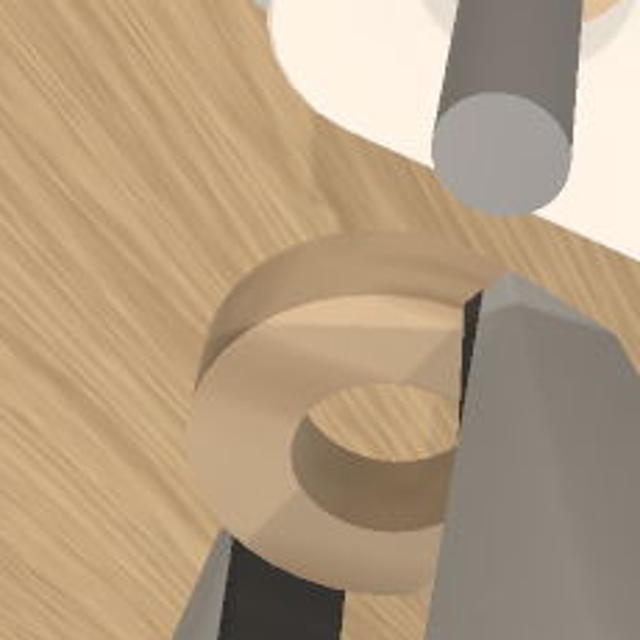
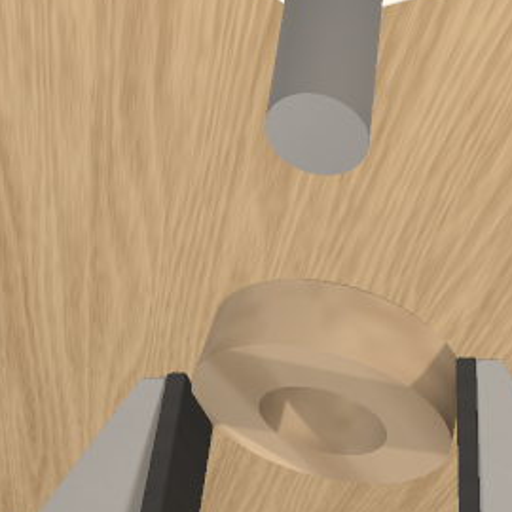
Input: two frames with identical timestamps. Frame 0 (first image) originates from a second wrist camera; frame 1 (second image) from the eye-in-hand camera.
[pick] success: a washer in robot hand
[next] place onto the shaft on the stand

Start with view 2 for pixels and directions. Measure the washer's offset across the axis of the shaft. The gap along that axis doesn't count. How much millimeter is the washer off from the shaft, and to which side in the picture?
4.2 mm to the right
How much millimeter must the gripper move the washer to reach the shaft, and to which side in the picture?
4.2 mm to the left
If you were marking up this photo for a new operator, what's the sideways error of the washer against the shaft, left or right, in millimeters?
Right, 4.2 mm
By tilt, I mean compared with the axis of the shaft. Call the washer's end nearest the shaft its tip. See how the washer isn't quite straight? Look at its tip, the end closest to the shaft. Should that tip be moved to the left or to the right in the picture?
Left
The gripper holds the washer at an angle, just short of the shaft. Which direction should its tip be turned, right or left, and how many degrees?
Left, 8 degrees
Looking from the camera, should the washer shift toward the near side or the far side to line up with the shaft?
Near side
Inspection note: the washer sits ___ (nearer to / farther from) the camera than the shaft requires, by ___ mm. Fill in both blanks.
Farther from, 1.9 mm
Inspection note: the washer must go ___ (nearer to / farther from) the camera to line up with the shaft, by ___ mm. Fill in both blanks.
Nearer to, 1.9 mm
